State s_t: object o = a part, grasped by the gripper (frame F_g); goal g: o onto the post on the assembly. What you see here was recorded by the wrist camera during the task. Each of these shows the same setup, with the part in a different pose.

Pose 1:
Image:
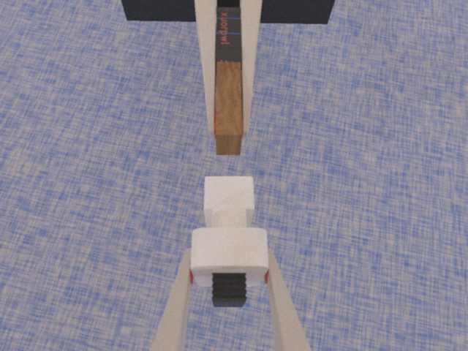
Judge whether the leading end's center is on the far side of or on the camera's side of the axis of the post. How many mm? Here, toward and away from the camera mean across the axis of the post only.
0.0 mm

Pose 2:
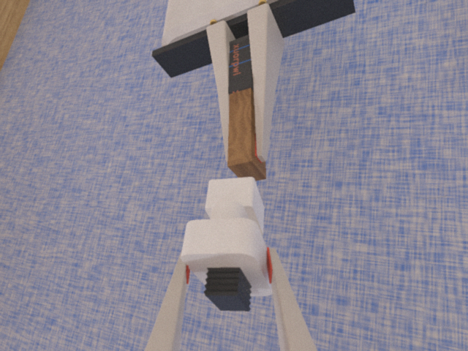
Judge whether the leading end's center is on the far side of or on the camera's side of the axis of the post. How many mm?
camera's side, 1.4 mm

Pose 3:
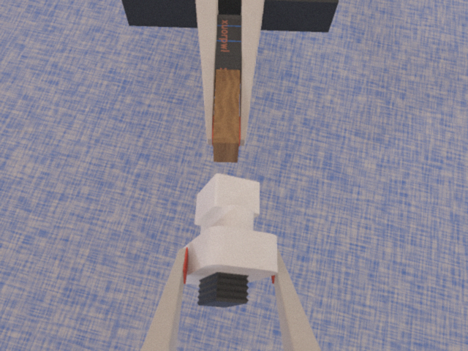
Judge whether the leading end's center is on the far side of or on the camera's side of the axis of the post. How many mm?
camera's side, 2.9 mm

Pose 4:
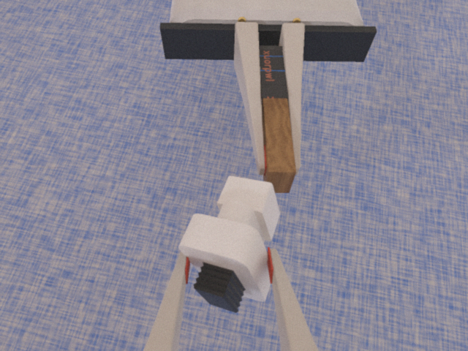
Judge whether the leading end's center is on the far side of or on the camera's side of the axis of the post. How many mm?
far side, 0.3 mm

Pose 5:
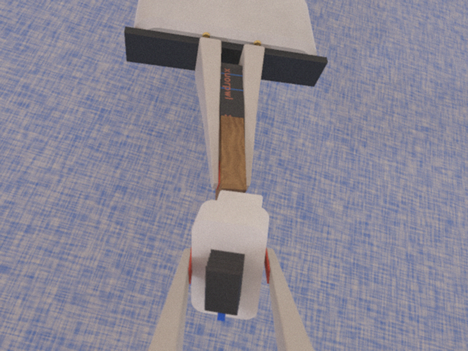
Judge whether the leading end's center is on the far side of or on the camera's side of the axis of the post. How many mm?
far side, 0.9 mm

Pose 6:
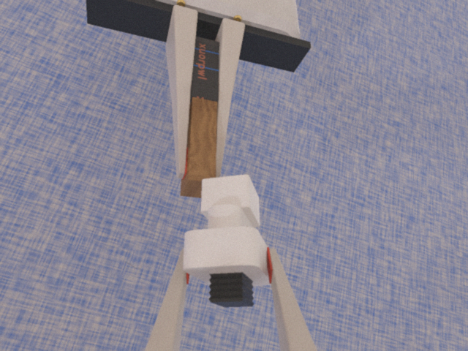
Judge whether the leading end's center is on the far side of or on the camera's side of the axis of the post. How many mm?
camera's side, 1.8 mm

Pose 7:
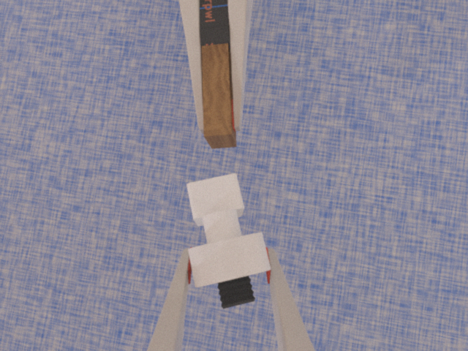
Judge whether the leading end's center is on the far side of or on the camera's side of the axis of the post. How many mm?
camera's side, 3.7 mm

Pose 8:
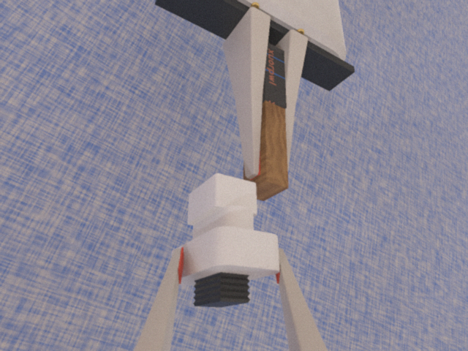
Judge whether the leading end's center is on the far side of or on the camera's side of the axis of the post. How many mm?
camera's side, 4.2 mm
